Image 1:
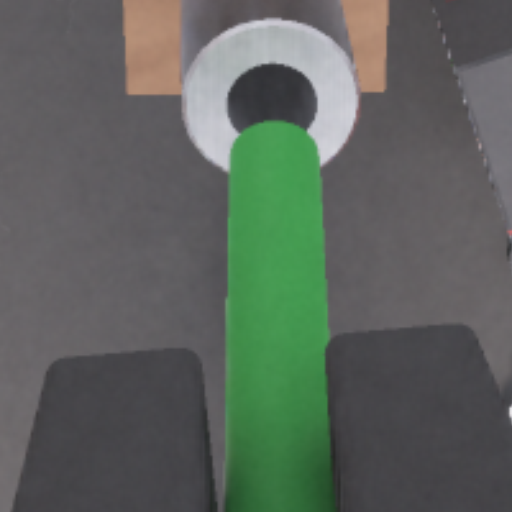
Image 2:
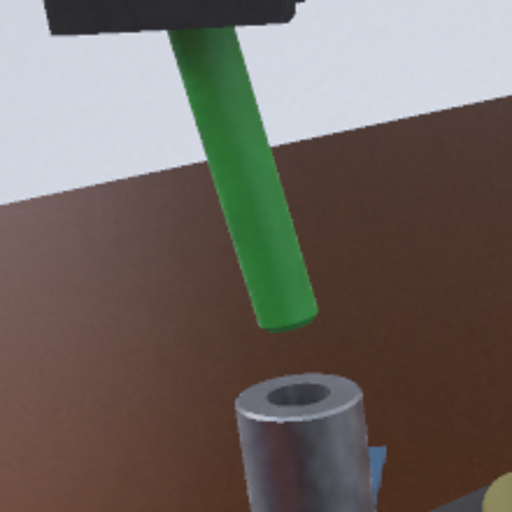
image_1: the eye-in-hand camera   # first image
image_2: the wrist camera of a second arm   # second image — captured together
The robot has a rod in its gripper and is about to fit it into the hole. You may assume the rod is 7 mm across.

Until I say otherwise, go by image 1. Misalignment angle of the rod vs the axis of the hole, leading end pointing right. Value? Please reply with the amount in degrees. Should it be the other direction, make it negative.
3.2
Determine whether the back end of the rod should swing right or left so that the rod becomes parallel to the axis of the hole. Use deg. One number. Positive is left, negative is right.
-3.2
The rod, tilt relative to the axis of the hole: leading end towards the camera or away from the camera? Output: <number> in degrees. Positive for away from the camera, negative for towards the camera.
-9.7
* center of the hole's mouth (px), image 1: [272, 105]
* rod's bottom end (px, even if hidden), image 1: [274, 150]
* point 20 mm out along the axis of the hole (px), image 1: [285, 223]
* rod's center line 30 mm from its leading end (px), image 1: [279, 429]
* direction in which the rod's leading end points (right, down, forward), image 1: [-0.05, -0.65, 0.76]
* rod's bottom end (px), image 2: [290, 324]
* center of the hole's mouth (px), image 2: [298, 394]
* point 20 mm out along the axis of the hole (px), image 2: [276, 227]
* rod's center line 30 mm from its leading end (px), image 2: [210, 59]
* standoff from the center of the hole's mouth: 8.5 mm
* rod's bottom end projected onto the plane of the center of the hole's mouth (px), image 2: [299, 393]
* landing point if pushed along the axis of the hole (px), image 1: [269, 104]
